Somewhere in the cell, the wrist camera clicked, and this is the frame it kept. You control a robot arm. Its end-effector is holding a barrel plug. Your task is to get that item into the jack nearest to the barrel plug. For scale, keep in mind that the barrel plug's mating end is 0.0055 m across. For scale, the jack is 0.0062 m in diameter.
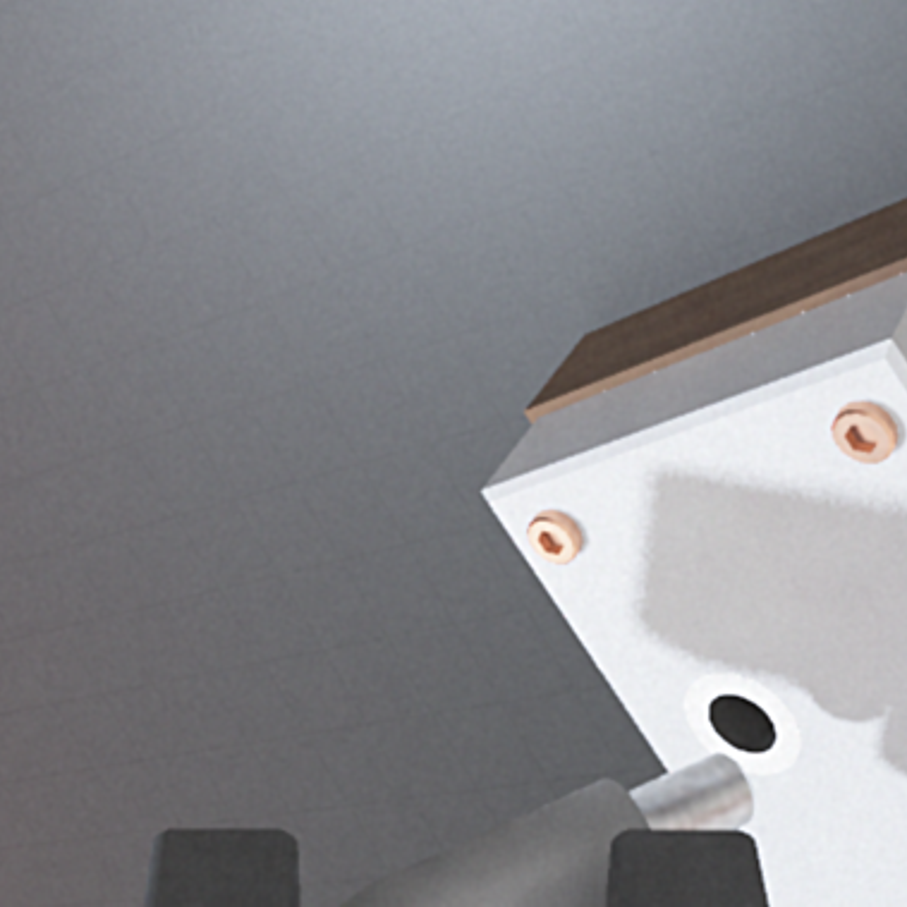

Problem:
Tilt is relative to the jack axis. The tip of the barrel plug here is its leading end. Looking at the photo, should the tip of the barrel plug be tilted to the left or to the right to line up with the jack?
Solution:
To the left.
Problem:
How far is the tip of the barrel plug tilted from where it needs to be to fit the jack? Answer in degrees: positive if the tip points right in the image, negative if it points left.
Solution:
+31°
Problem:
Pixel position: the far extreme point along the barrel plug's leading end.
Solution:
[733, 798]
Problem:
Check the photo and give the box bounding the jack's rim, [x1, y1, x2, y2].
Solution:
[706, 692, 777, 754]
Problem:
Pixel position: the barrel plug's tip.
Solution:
[739, 784]
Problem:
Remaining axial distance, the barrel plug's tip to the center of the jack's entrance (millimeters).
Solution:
10 mm
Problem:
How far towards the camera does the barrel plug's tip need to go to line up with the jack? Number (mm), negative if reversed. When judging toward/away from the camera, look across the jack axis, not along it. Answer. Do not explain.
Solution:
-5
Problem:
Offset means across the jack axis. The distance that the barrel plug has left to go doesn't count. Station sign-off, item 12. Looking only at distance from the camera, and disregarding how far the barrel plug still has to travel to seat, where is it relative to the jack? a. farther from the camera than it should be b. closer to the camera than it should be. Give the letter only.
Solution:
b
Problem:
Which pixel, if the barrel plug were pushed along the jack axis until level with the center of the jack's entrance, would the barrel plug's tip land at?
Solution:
[779, 696]
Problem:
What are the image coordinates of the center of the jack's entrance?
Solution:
[741, 723]
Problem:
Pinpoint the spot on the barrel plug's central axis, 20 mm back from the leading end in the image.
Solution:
[525, 884]
